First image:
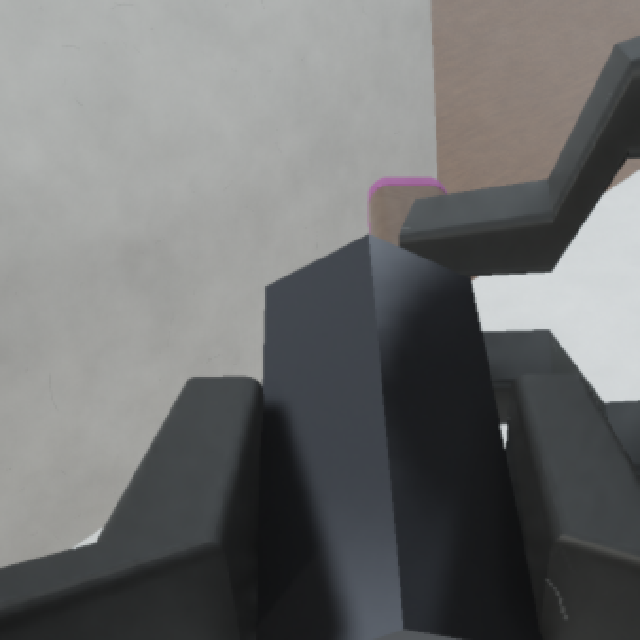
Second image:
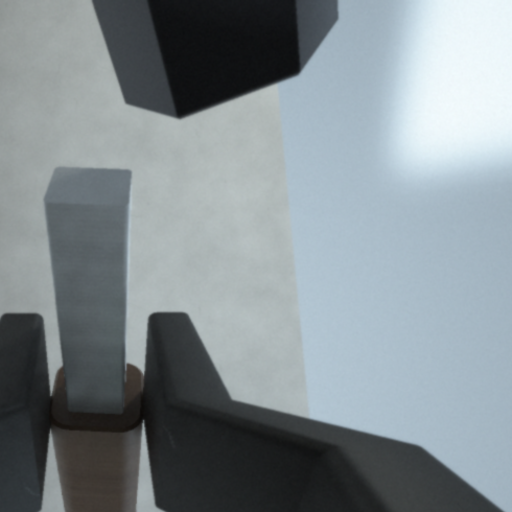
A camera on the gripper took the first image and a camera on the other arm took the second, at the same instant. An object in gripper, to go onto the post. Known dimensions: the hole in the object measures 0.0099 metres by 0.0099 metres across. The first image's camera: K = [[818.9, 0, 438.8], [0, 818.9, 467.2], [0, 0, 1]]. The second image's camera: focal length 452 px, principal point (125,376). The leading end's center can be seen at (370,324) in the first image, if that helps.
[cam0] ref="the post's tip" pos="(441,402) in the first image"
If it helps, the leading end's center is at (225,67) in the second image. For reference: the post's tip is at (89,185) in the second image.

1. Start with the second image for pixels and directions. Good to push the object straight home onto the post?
Not yet. Tilt the object's rear end 21° to the right and 3° further from the camera, pivoting on its leading end. Move the object 15 mm to the left and 9 mm nearer to the camera. Then guide it straight on.
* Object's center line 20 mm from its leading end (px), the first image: (383,477)
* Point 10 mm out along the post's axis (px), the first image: (448,442)
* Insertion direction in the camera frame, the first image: [-0.08, -0.53, 0.84]
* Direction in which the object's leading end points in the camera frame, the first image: [-0.11, -0.80, 0.59]
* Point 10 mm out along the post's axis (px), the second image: (86,85)
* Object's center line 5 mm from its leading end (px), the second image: (216,14)
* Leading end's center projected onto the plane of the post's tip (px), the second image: (211,159)
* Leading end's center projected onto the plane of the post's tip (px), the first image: (369,290)

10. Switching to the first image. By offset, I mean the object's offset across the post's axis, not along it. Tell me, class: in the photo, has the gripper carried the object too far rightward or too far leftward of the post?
It has carried it too far leftward.
